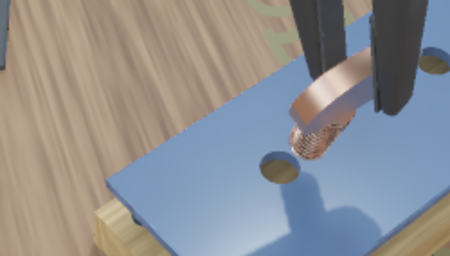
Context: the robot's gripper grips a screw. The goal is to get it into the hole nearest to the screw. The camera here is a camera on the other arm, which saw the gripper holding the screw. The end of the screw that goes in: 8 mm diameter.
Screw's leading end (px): (306, 143)
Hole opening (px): (279, 167)
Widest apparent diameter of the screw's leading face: 39 px
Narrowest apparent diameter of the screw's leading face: 32 px
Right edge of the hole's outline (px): (300, 170)
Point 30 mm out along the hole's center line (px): (294, 70)
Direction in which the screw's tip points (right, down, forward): [-0.30, 0.50, 0.81]
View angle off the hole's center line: 37.4°
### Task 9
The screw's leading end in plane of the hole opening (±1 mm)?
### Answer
No
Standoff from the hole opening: 8.1 mm
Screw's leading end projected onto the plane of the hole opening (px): (302, 168)
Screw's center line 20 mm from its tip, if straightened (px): (318, 77)
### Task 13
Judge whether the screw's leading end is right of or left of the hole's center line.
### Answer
Right
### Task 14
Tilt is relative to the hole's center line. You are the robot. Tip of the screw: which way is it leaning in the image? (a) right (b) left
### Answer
b
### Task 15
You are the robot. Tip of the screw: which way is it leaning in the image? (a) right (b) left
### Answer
b
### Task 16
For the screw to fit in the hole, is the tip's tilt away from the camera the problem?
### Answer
Yes
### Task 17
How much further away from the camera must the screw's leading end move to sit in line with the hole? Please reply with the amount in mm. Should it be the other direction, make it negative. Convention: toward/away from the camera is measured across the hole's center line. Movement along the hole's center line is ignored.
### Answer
-0.8
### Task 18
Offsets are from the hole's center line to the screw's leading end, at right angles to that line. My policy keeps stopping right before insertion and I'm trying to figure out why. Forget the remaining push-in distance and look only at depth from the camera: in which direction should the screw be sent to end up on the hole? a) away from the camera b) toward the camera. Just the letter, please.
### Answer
b
